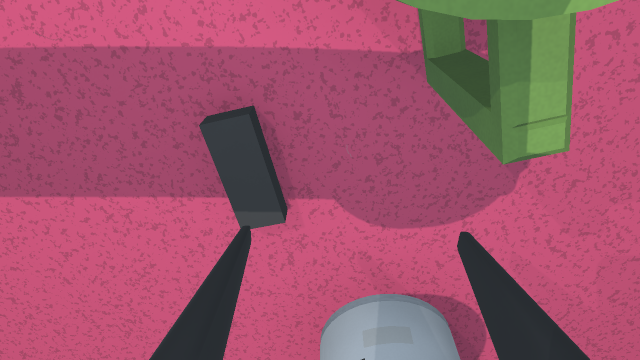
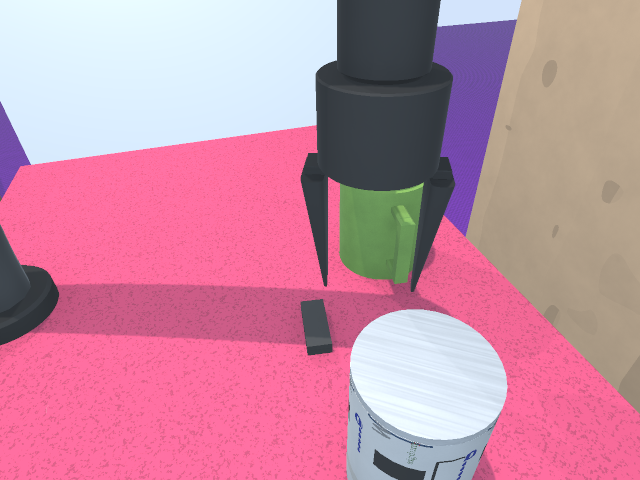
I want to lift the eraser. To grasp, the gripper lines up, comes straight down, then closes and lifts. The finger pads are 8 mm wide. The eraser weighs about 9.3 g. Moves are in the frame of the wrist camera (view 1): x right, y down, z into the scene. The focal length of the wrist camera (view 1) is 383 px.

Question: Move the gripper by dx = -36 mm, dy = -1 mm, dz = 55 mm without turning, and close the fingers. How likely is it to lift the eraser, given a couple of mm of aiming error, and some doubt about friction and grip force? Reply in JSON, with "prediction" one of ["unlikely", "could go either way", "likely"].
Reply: {"prediction": "could go either way"}

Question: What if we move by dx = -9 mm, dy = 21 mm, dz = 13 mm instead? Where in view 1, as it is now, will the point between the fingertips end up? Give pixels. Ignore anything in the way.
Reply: (325, 290)

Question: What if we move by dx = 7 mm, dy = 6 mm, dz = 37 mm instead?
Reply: (364, 237)
